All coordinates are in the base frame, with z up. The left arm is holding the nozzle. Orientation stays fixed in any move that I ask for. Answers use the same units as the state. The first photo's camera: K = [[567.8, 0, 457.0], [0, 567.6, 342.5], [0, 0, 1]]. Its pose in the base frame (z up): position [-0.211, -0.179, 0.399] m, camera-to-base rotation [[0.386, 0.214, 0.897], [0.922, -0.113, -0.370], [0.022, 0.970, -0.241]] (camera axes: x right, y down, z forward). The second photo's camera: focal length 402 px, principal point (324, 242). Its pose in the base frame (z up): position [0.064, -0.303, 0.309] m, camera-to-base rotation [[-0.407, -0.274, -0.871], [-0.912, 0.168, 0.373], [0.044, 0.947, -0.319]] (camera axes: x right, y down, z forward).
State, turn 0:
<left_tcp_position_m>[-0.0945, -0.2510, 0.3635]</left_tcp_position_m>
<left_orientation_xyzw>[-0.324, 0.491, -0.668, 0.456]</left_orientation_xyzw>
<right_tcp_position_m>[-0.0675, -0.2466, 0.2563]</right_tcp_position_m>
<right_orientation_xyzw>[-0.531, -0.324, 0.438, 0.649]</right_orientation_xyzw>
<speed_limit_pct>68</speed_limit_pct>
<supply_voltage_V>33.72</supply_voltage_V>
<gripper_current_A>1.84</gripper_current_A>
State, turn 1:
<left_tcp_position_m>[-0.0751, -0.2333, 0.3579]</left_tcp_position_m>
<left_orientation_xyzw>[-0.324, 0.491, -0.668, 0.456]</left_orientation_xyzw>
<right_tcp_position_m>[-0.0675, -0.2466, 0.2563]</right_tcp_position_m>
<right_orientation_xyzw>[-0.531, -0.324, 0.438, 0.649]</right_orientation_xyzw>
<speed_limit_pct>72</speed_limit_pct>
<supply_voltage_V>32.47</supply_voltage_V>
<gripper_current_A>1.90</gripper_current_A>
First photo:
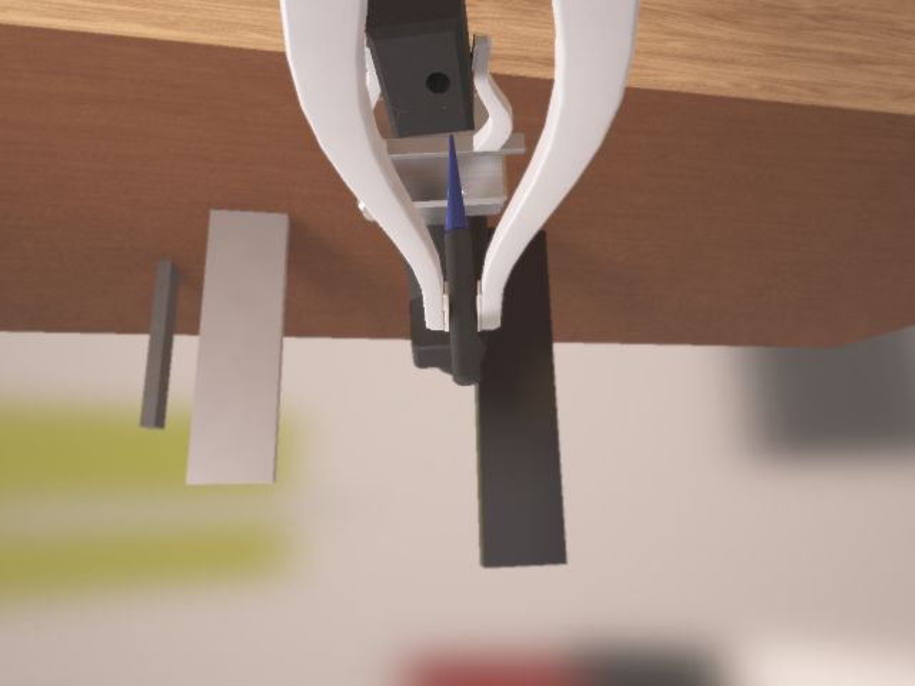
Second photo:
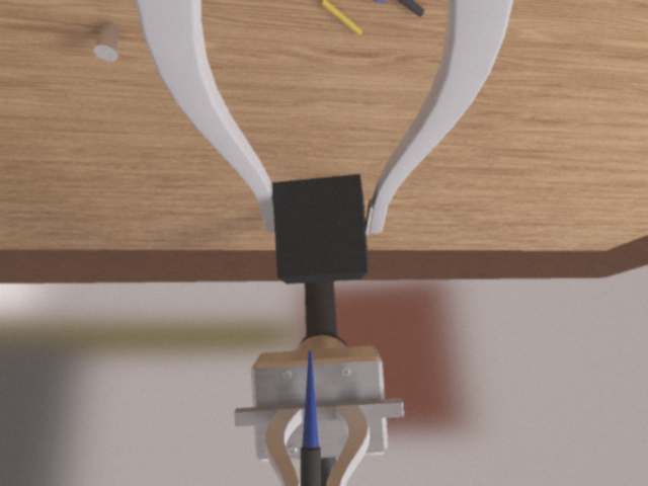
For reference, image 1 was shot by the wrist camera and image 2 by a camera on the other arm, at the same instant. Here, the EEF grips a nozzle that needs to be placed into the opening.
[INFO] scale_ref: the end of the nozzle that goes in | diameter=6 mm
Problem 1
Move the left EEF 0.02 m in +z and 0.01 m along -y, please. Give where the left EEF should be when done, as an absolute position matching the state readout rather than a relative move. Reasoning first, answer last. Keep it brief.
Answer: Now at [-0.0751, -0.2333, 0.3579]
Move by [0.0000, -0.0100, 0.0200]
x: -0.0751 + 0.0000 = -0.0751
y: -0.2333 - 0.0100 = -0.2433
z: 0.3579 + 0.0200 = 0.3779
Answer: [-0.0751, -0.2433, 0.3779]
